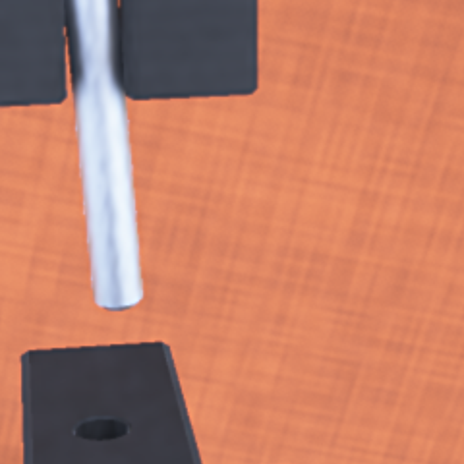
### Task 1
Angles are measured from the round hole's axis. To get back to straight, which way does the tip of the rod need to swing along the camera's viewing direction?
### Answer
Toward the camera
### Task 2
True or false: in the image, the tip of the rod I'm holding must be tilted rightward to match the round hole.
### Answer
False
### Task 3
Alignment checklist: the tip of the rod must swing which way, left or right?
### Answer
left
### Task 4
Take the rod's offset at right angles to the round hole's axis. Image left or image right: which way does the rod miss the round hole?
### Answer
Image right
